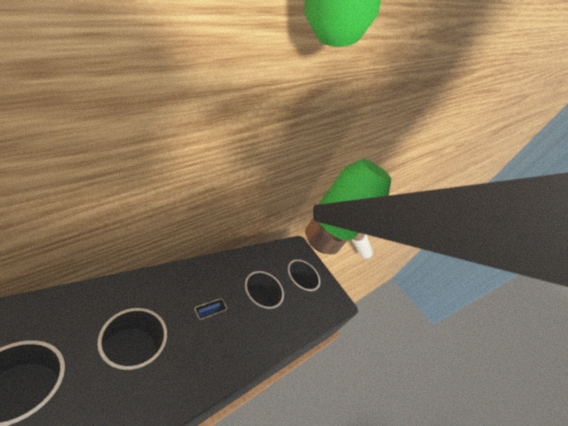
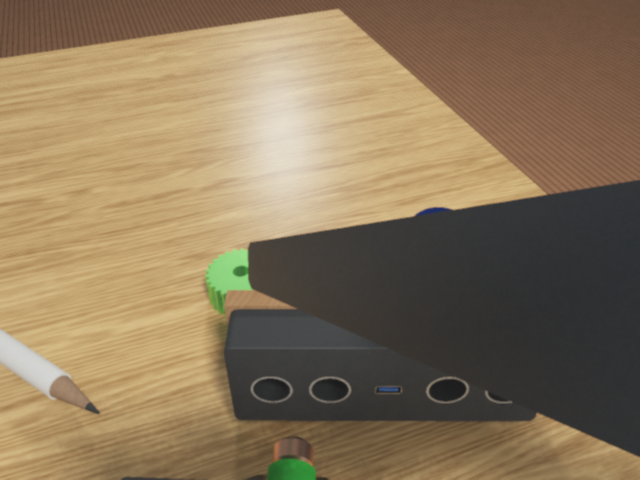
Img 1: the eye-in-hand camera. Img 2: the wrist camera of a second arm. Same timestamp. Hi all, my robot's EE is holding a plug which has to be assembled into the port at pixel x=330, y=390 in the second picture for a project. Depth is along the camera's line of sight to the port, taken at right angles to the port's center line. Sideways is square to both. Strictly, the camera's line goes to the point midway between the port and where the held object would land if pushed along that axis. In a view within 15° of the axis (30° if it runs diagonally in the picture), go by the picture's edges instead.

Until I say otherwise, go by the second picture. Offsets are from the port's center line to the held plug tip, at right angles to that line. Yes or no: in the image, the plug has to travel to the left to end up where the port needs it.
No
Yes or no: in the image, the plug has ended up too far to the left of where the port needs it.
Yes
